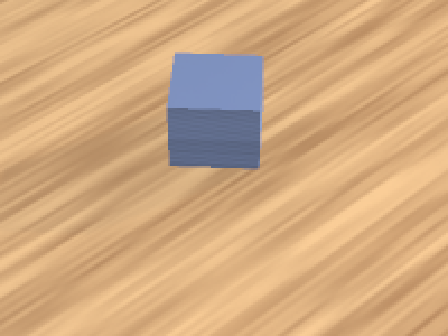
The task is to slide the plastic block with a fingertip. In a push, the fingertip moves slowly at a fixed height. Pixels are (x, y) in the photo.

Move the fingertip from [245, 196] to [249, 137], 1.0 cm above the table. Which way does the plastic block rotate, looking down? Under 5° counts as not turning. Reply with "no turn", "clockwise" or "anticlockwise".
anticlockwise
